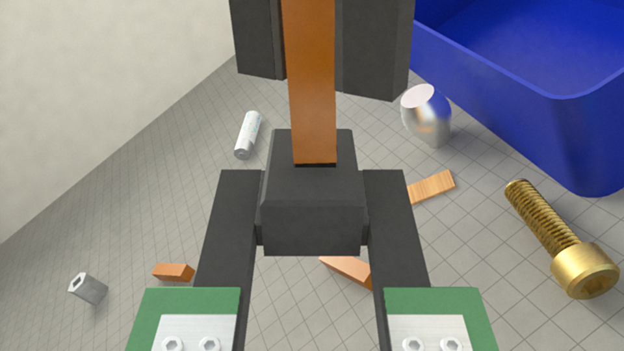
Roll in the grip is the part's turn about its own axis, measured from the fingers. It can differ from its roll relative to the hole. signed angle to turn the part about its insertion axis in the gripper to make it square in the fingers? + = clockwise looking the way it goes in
+30.0°
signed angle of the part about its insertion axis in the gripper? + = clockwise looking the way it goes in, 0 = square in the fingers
-30.0°
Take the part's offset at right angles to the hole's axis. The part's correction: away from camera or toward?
Away from the camera.
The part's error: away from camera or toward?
Toward the camera.
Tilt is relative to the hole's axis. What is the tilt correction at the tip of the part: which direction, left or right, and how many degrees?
Left, 2.5°
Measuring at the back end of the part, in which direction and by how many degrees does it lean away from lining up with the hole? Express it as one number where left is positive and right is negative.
+2.5°
